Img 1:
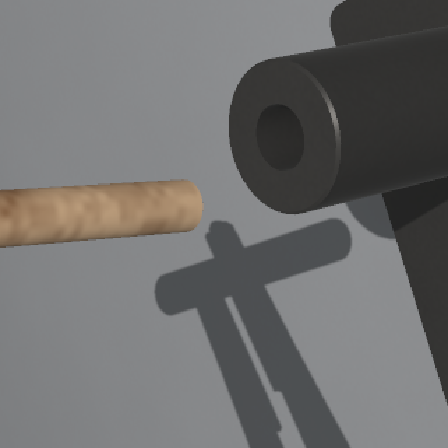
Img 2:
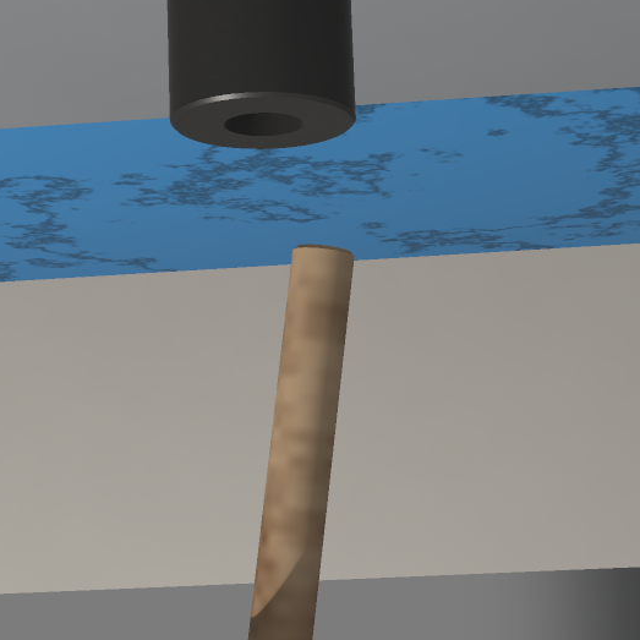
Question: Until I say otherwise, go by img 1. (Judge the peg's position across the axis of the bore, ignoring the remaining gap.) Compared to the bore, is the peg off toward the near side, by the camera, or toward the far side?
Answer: Toward the far side, 3.1 mm.
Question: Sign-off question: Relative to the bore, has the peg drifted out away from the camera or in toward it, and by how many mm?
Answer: Out away from the camera, 3.1 mm
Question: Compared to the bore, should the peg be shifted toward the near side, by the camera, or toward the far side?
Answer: Toward the near side, 3.1 mm.
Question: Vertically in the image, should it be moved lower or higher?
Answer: Higher
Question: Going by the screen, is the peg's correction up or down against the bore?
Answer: The correction is up on the screen.
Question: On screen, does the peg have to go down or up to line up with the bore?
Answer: Up
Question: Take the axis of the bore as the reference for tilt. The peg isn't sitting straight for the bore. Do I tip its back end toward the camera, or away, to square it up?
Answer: Away
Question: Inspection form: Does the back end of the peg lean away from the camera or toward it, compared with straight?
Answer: The back end leans 5° toward the camera.
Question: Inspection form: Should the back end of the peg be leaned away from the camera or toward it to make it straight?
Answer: The back end should be leaned 5° away from the camera.
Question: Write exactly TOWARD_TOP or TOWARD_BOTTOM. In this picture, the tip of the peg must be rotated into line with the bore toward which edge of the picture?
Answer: TOWARD_TOP
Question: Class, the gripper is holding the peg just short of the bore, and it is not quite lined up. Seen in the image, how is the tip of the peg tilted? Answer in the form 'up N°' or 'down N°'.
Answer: down 7°
